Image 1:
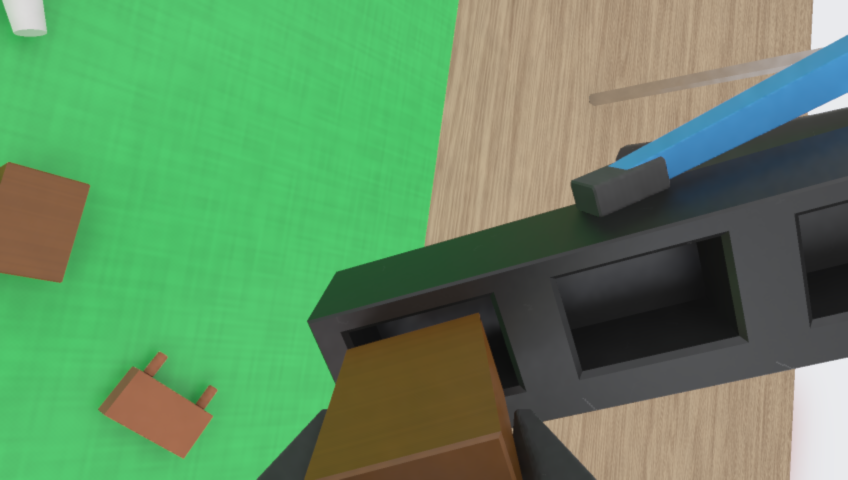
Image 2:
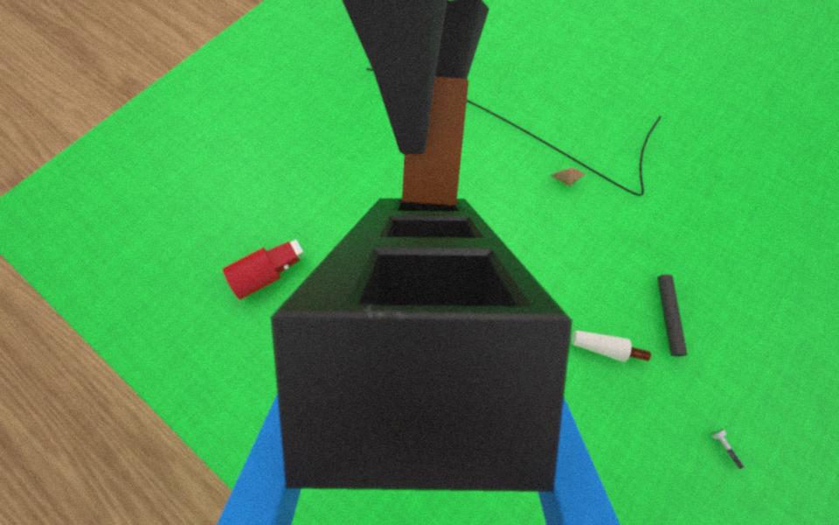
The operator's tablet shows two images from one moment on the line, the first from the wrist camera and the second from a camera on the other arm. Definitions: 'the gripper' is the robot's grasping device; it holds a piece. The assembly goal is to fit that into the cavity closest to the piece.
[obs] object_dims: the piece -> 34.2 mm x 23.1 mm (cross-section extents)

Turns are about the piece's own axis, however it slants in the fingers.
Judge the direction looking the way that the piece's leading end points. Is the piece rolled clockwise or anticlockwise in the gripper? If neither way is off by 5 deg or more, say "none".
anticlockwise
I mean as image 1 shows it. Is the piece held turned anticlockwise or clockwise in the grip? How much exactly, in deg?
anticlockwise, 17 deg
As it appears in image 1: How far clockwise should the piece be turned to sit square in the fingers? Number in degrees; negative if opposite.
17
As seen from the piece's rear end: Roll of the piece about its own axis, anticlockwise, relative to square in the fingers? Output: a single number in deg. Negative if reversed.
17
